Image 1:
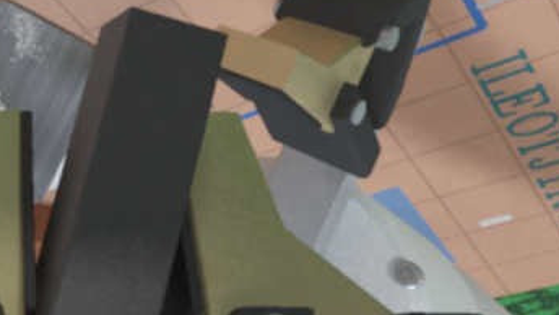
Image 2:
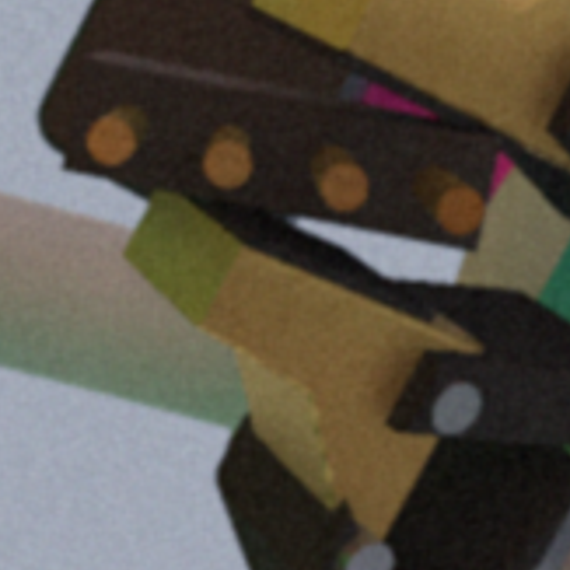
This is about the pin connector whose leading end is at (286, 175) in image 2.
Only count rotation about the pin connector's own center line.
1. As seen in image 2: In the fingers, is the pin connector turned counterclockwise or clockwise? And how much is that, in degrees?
counterclockwise, 16°

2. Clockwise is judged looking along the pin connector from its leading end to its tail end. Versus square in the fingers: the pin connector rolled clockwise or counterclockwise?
counterclockwise

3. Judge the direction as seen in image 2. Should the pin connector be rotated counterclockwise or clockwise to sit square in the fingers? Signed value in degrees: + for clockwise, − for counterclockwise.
16
